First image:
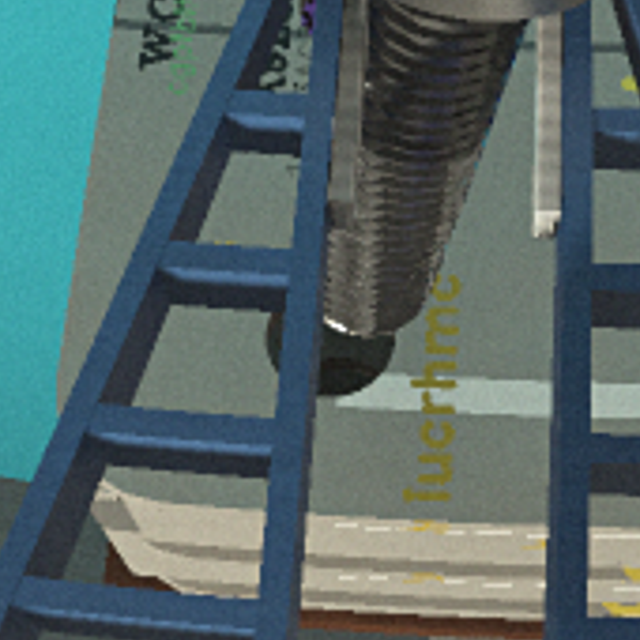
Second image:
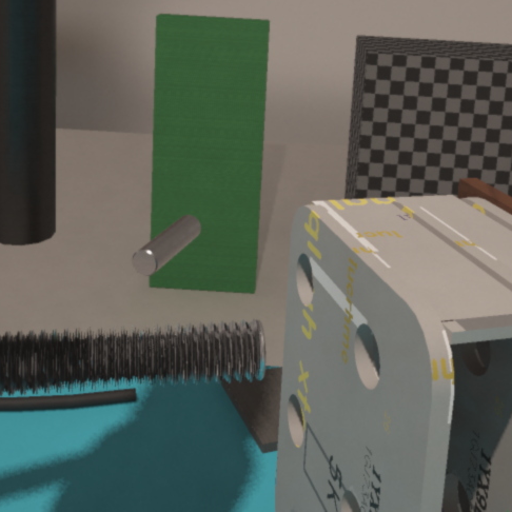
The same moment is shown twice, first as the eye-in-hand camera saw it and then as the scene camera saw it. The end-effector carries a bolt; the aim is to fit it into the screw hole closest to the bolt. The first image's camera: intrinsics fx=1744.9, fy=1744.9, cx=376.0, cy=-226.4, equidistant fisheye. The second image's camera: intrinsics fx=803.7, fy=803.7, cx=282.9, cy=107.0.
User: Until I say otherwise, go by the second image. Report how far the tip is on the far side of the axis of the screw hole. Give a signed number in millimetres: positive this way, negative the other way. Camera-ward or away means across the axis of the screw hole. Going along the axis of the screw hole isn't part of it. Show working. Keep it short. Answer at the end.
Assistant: The second image: tip at (261, 349), screw hole at (366, 356)
The first image: tip at (365, 275), screw hole at (330, 336)
Let g be the gap along the axis, d the offset away from the second image's camera, and s the offset downward in the second image
s ≈ -4.5 mm
In the second image it looks 27.3 mm out along the axis: 0.92 g + 0.38 d = 27.3
In the first image it looks 4.8 mm across the axis (right is positive): 0.94 d - 0.34 s = 4.8
Solving: g = 28.2 mm, d = 3.5 mm
So: 3.5

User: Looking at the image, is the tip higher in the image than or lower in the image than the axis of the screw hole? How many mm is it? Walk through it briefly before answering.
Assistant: Tip at (261, 349), screw hole at (366, 356)
Gap along the axis ≈ 28.1 mm
Pushed straight in, it lands at (359, 339)
Its miss has a component of 17.4 px toward the top of the picture
Scale that way ≈ 3.87 px/mm
Offset = 17.4 / 3.87 = 4.5 mm
So: 4.5 mm higher

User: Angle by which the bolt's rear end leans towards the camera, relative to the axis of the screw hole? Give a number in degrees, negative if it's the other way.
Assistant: -6

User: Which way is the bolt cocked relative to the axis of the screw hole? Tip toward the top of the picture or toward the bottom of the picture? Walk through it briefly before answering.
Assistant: Tip at (261, 349)
50 mm back along its center line: (64, 360)
If it were straight, that would be at (64, 369)
The difference has a component of 9.7 px toward the top of the picture
At about 4.23 px/mm, that's 9.7 / 4.23 = 2.3 mm
Its rear end leans asin(2.3 / 50) = 3° that way, so its tip points toward the bottom of the picture
So: down
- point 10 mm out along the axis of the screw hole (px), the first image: (327, 310)
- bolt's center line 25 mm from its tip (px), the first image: (389, 185)
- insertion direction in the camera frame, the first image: [0.01, 0.62, 0.79]
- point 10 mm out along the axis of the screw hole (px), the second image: (331, 359)
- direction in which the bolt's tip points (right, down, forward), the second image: [0.98, 0.00, 0.19]
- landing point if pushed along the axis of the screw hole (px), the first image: (369, 354)
